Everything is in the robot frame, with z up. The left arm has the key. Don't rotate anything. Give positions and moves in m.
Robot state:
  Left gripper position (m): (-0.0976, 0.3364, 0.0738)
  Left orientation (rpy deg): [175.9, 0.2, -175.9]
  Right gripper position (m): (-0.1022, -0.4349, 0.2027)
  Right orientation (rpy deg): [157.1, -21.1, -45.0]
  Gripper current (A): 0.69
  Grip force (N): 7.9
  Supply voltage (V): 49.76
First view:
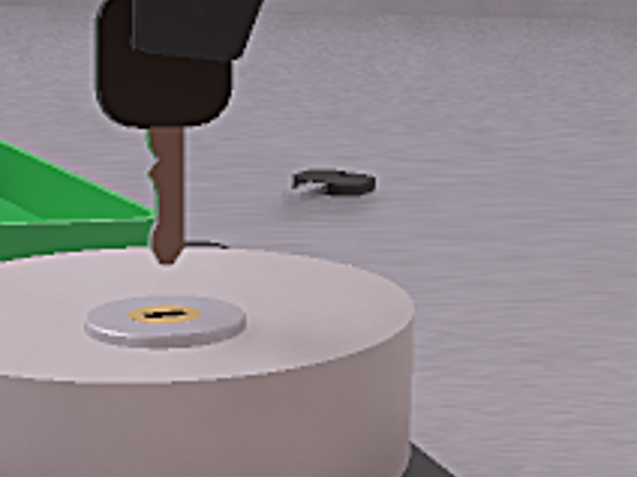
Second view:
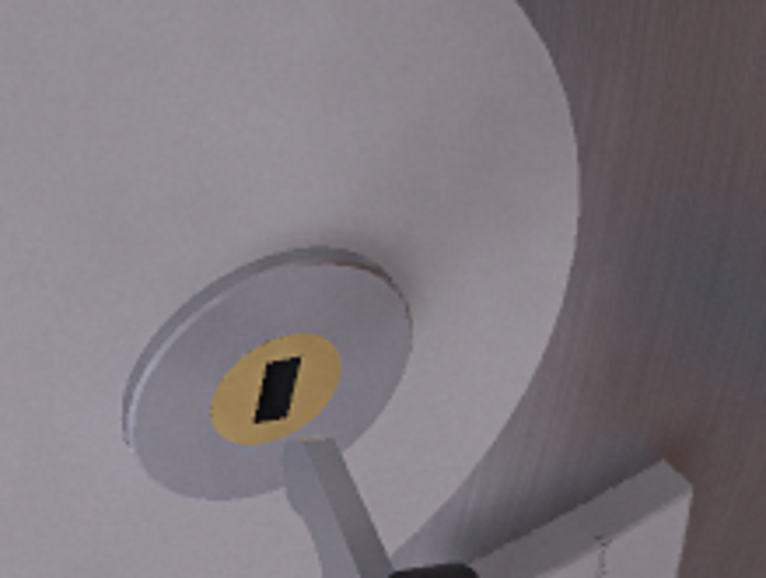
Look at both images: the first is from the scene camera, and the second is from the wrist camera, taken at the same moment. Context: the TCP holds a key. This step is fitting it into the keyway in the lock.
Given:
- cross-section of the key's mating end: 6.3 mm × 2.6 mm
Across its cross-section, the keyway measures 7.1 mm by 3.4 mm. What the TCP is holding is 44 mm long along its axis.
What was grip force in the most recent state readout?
7.9 N

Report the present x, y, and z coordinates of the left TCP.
(-0.0976, 0.3364, 0.0738)
